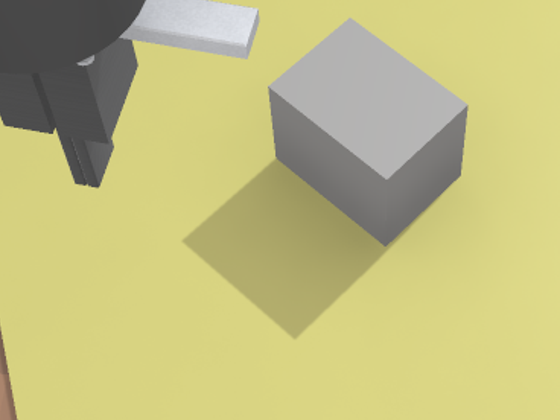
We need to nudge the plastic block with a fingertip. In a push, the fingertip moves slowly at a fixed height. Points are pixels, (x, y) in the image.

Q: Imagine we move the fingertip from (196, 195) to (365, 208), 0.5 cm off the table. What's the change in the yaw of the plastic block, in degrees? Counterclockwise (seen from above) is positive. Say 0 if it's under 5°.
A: 27
